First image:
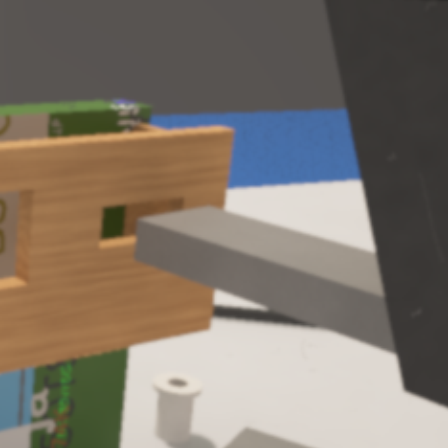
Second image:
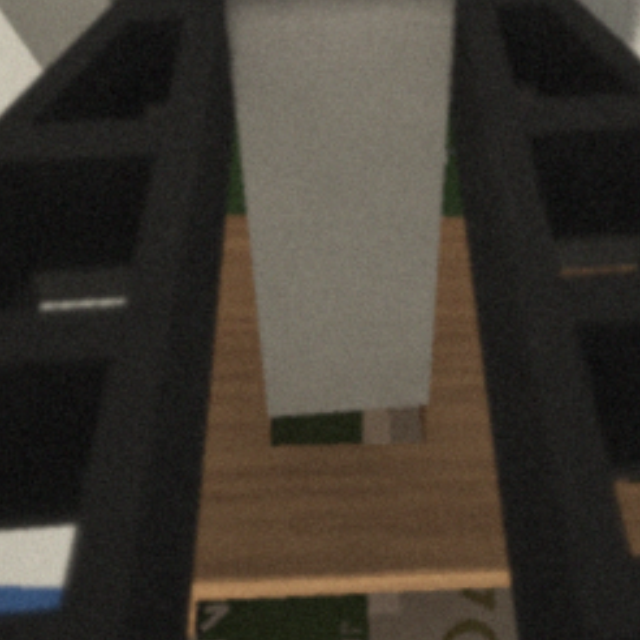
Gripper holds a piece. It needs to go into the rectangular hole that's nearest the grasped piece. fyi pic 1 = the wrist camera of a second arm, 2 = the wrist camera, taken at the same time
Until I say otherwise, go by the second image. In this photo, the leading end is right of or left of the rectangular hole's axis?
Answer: Left
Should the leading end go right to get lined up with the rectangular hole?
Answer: Yes
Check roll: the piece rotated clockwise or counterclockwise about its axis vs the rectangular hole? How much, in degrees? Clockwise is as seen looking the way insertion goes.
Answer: 0°
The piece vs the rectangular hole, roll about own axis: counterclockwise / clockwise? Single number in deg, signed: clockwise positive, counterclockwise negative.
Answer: 0
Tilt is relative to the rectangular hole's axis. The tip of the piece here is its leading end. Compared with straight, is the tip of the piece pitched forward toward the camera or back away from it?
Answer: The tip is pitched back away from the camera.
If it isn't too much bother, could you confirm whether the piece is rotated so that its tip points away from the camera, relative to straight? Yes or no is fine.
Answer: Yes
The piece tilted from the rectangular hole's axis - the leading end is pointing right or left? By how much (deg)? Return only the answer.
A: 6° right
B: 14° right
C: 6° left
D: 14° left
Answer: A
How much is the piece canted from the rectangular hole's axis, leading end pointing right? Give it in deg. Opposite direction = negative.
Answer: +6
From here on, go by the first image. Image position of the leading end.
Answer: [170, 231]
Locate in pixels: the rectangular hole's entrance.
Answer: [142, 222]
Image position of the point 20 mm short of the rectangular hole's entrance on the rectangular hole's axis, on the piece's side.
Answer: [203, 246]
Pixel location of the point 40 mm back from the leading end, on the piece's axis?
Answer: [327, 281]
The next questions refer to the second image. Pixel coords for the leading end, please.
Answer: [348, 377]
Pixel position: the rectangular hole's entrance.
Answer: [349, 406]
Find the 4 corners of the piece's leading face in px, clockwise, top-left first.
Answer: [277, 354], [417, 344], [422, 402], [274, 413]
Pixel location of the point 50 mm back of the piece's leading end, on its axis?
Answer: [344, 158]
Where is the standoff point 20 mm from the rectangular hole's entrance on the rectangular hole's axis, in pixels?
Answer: [363, 333]
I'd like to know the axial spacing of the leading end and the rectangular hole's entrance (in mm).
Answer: 8.3 mm
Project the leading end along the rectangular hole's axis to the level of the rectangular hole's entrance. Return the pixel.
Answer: [342, 406]
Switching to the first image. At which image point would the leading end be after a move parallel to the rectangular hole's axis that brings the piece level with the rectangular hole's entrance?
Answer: [145, 222]
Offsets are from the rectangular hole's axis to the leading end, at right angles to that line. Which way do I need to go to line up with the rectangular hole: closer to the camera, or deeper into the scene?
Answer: Closer to the camera.
